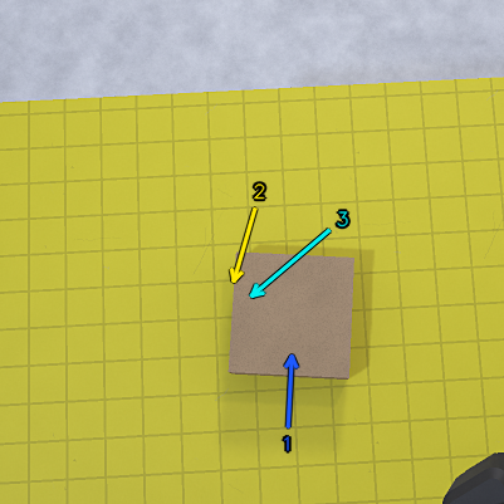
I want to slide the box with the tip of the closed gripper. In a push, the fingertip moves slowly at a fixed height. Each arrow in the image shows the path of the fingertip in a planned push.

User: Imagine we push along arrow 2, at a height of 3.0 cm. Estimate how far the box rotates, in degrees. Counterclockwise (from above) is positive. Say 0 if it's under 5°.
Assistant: 22
